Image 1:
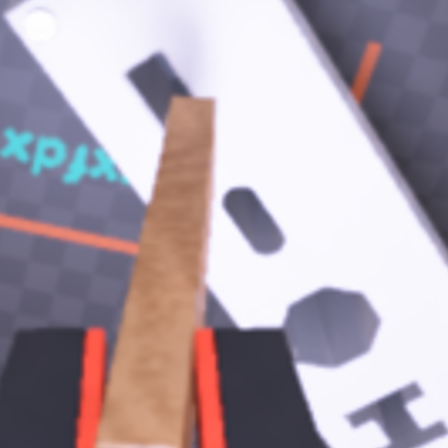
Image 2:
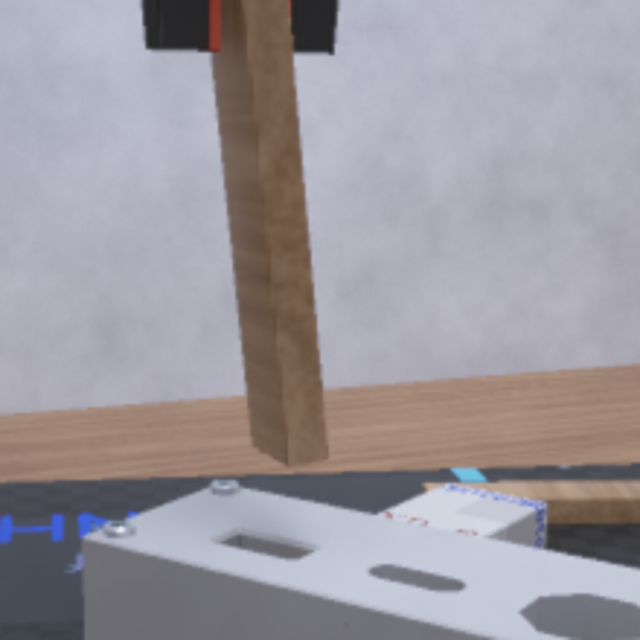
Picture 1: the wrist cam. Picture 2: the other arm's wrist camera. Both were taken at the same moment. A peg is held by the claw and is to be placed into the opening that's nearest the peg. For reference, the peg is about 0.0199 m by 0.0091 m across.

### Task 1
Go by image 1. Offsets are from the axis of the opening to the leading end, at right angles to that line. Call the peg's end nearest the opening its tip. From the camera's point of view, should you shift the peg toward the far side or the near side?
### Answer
The near side

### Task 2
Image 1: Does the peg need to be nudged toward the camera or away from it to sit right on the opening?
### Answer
Toward it

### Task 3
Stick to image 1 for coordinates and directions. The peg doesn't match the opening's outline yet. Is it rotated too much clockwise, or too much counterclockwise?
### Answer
It's rotated too much clockwise.

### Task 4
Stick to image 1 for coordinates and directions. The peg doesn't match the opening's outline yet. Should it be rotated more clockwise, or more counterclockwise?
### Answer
It should be rotated more counterclockwise.

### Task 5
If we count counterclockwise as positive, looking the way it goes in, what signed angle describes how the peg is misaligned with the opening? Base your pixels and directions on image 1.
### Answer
-33°

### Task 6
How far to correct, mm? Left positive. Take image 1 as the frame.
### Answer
4.6 mm

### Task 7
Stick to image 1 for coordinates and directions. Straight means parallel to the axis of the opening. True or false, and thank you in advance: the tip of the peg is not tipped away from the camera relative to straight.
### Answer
False

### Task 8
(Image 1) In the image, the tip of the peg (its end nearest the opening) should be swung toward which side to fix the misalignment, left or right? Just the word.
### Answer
left

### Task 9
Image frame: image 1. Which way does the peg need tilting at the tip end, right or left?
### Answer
Left
